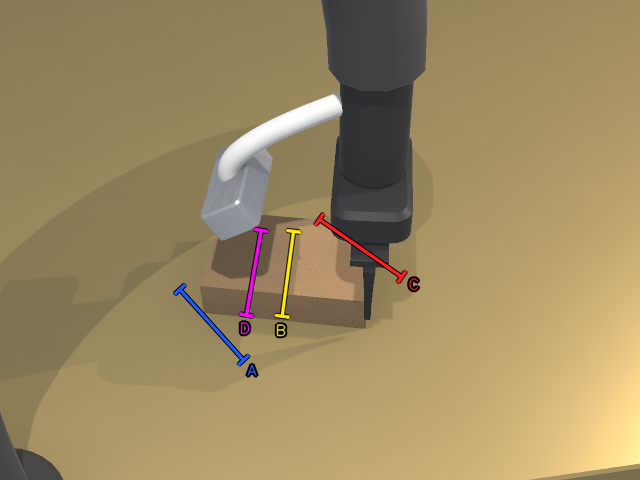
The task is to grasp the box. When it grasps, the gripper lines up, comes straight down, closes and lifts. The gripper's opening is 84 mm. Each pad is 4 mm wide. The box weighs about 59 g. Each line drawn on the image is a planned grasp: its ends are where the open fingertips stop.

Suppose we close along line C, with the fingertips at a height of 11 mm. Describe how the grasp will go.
It slips out as the fingers close.
